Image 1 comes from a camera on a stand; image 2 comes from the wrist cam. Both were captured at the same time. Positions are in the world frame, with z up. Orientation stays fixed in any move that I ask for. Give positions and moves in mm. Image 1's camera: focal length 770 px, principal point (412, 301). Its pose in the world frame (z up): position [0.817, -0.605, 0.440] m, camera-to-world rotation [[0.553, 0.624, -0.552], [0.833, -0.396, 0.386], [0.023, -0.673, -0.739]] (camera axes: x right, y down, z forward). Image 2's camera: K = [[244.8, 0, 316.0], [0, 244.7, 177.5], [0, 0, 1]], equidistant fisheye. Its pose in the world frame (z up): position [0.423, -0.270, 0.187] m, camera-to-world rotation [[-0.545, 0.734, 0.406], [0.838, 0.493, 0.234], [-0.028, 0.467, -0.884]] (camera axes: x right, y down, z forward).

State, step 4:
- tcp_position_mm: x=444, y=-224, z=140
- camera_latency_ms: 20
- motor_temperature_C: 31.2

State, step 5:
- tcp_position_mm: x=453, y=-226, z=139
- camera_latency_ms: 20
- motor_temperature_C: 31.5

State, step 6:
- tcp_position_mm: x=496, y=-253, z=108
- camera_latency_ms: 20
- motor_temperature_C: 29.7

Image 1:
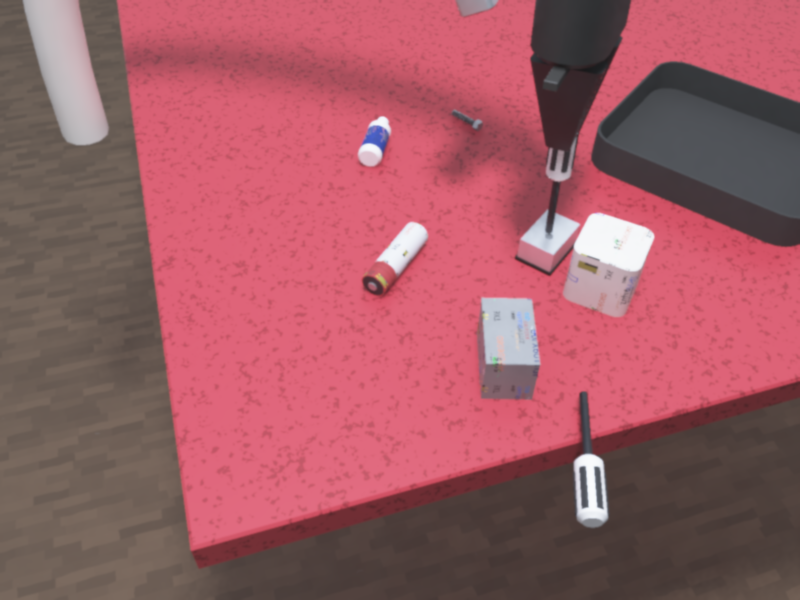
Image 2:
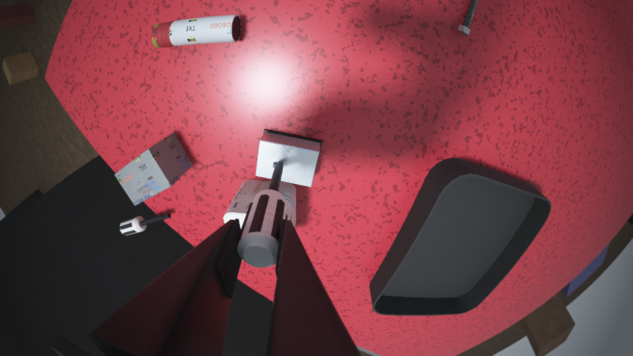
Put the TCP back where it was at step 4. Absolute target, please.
x=444, y=-224, z=140
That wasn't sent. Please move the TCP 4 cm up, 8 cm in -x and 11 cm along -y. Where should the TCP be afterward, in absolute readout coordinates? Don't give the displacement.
x=416, y=-363, z=148
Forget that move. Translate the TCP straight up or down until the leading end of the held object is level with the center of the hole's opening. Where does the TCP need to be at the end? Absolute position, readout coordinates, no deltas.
x=496, y=-253, z=105
